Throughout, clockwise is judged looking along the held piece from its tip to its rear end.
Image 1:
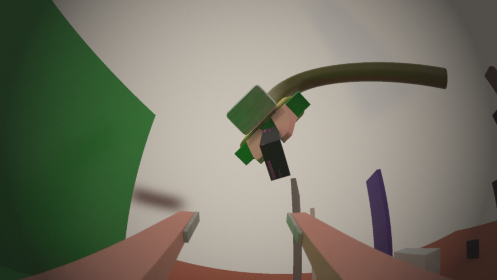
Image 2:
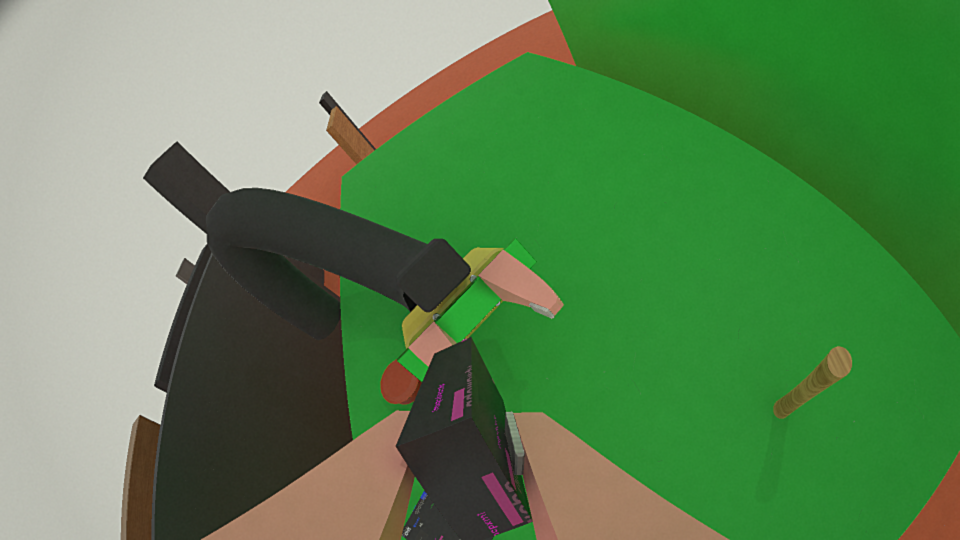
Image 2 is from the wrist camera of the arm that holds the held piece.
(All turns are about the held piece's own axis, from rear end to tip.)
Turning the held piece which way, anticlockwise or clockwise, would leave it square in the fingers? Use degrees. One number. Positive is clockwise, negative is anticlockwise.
-26
